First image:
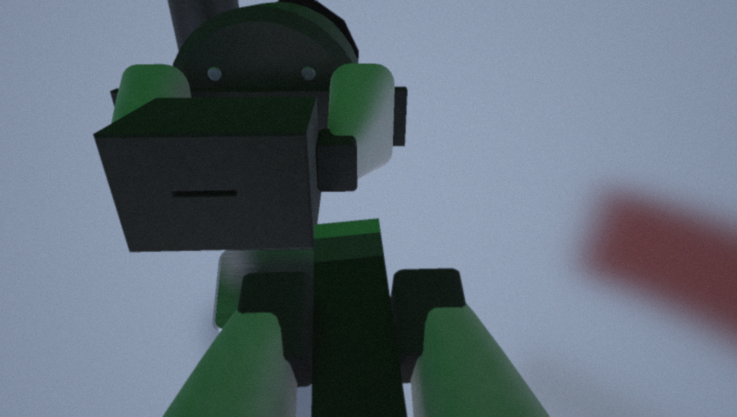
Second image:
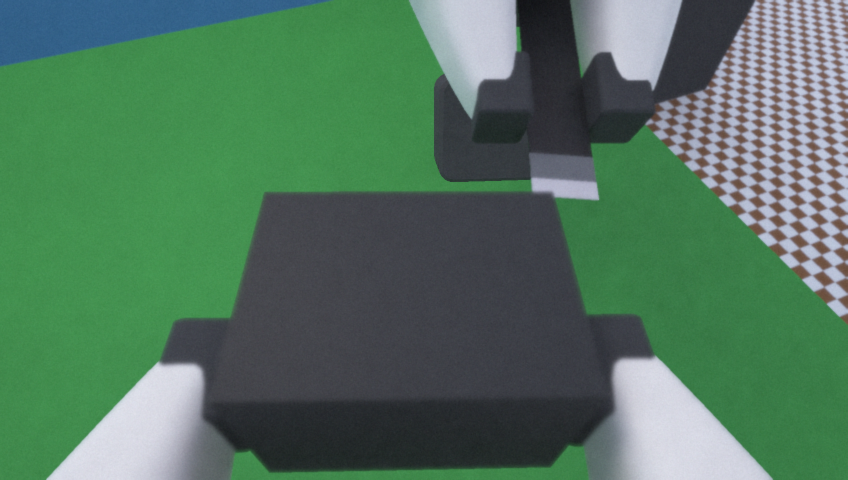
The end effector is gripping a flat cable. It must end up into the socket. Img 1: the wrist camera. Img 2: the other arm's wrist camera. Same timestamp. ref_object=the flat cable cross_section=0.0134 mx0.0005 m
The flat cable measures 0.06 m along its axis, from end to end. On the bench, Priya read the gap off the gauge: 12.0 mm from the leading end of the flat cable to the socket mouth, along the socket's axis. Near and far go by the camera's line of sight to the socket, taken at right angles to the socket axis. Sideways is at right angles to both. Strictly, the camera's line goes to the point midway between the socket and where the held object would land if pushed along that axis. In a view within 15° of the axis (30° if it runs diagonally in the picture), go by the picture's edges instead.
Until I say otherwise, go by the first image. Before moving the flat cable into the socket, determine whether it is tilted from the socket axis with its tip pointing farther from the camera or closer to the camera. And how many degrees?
Closer, 13.5°
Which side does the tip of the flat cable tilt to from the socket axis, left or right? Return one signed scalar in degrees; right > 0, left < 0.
-8.0
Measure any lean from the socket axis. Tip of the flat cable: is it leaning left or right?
Left.
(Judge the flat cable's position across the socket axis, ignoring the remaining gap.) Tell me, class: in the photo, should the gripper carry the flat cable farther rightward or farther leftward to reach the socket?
It should carry it farther leftward.
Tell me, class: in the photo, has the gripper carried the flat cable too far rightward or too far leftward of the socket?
It has carried it too far rightward.
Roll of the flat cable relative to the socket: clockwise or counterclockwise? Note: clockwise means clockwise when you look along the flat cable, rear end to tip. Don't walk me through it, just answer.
Counterclockwise
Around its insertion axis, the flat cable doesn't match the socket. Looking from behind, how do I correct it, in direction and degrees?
Clockwise by 4.2°
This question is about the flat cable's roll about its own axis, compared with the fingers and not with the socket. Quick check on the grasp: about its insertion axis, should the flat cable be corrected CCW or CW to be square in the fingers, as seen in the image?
CW
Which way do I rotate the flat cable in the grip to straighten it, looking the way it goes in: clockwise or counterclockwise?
clockwise
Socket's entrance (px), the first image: (204,193)
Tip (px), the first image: (346,222)
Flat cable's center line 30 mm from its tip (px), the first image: (355,360)
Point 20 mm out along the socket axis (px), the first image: (171,240)
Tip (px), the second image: (565,198)
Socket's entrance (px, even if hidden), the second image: (402,250)
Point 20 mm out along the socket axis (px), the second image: (403,175)
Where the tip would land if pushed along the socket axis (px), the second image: (579,245)
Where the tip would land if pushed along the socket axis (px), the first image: (346,196)
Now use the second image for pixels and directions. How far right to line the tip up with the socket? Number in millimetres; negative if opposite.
-32
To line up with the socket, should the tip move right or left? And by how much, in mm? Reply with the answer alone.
Left, 32 mm
